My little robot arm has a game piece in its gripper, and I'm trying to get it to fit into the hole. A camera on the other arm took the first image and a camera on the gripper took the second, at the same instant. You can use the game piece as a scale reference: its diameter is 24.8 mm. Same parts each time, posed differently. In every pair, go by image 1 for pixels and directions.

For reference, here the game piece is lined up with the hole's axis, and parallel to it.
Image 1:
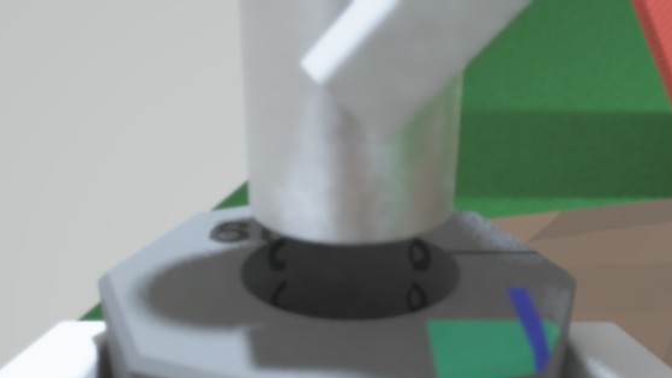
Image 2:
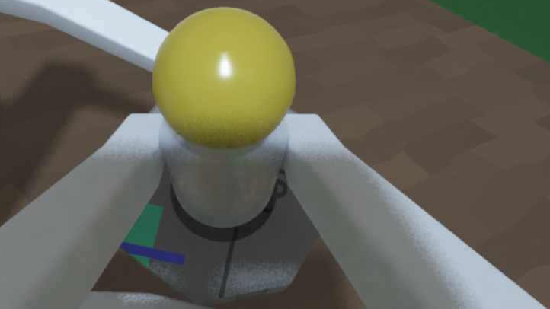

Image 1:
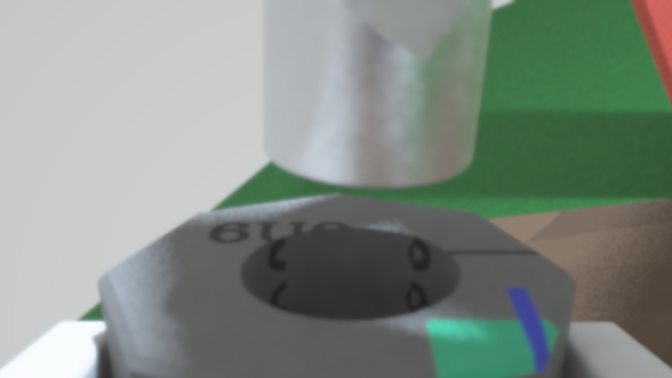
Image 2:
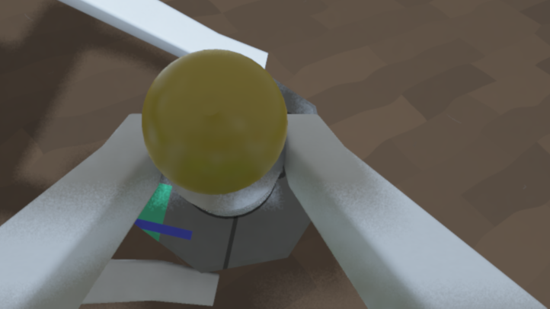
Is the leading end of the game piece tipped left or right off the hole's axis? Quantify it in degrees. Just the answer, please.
Left, 2°

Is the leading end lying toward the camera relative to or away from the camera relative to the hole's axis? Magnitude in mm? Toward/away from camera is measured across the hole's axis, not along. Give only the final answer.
Away, 0.4 mm

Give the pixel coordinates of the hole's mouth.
(350, 268)

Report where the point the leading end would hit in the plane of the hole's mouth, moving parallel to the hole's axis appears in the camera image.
(365, 267)

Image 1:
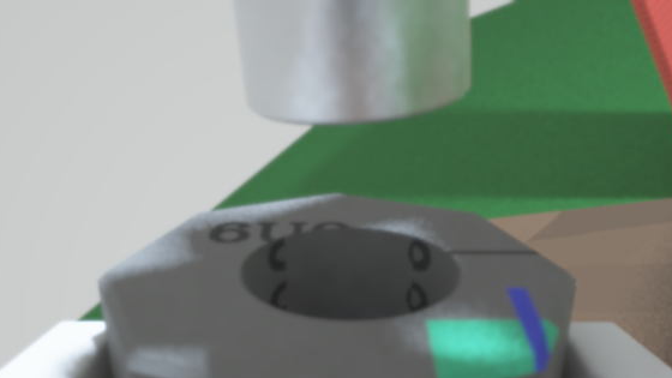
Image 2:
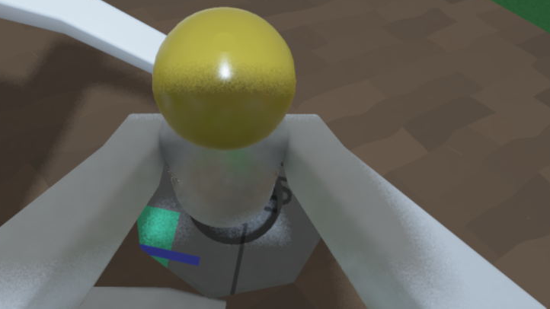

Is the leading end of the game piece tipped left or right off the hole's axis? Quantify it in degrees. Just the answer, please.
Right, 5°

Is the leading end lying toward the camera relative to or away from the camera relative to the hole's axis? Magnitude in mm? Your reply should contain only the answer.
Toward, 2.7 mm

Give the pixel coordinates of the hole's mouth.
(350, 268)

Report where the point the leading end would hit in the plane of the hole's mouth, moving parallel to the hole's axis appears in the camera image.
(355, 277)

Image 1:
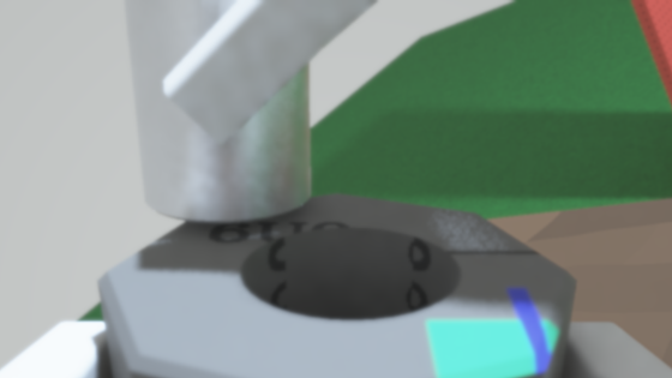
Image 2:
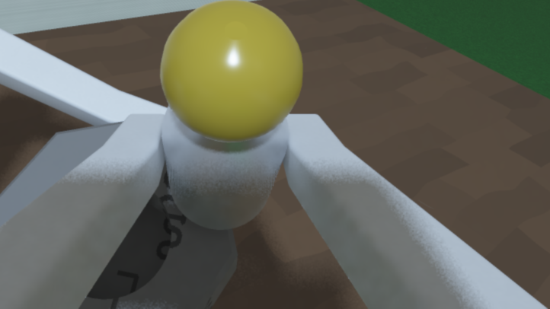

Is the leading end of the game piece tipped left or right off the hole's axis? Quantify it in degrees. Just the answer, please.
0°

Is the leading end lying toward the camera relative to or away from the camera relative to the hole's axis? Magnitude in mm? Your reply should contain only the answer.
Away, 23.6 mm

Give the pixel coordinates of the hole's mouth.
(350, 268)

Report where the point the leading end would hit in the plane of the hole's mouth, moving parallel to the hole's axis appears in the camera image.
(229, 206)
